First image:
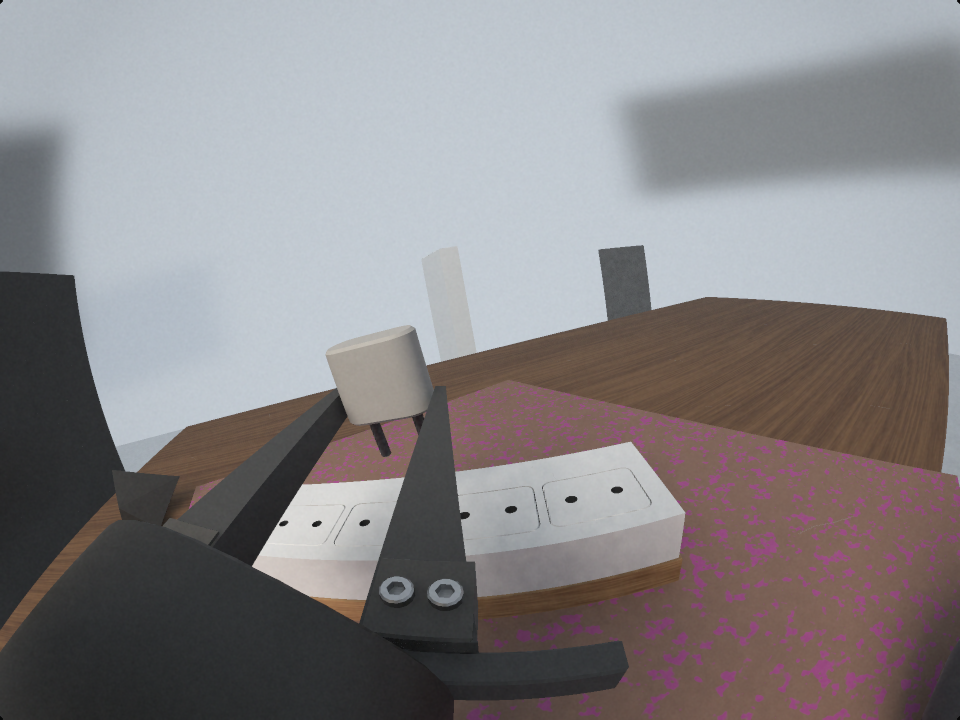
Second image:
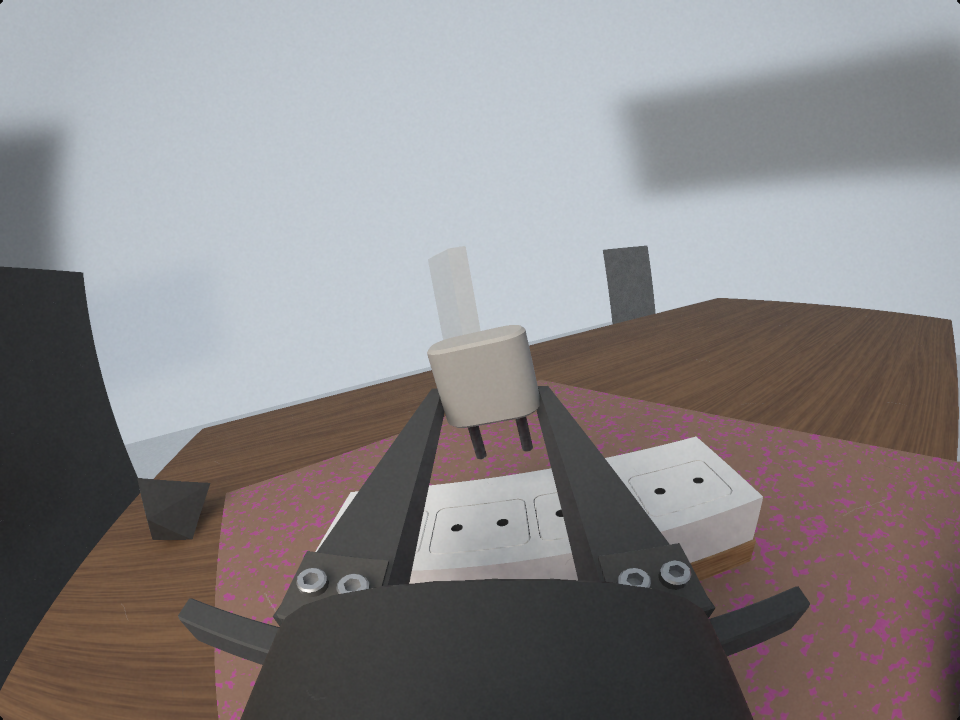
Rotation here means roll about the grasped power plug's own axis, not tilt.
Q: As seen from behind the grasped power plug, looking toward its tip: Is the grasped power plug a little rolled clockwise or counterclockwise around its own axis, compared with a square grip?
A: clockwise
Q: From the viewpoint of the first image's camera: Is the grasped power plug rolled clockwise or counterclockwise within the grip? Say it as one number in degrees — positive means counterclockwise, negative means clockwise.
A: -5.0
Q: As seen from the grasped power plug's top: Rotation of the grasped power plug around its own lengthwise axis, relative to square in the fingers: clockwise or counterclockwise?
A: clockwise
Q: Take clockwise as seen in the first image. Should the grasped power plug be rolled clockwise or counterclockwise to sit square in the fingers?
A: counterclockwise
